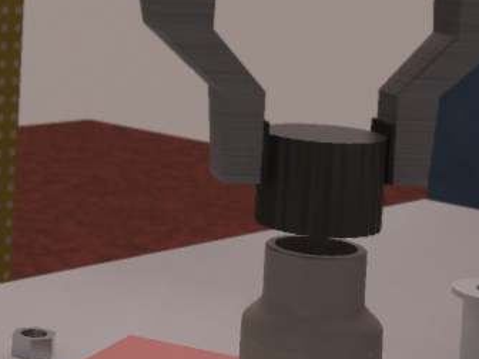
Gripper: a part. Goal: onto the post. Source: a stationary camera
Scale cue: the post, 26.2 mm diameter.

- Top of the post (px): [316, 245]
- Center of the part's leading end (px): [317, 223]
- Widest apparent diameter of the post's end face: 98 px
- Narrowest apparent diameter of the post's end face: 21 px
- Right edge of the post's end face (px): [365, 250]
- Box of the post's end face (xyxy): [267, 234, 365, 257]
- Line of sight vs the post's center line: 77°
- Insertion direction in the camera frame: [-0.05, 1.00, 0.04]
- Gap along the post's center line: 5.8 mm
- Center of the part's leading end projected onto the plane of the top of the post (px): [316, 245]
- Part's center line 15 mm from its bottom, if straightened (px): [320, 166]
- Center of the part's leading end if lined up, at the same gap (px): [317, 223]
